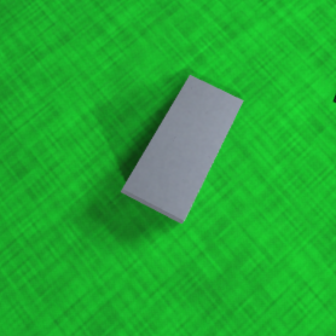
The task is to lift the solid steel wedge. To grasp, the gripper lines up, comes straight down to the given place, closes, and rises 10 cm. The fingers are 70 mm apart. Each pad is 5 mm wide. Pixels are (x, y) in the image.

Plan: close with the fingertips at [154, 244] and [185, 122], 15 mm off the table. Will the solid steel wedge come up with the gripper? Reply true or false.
false
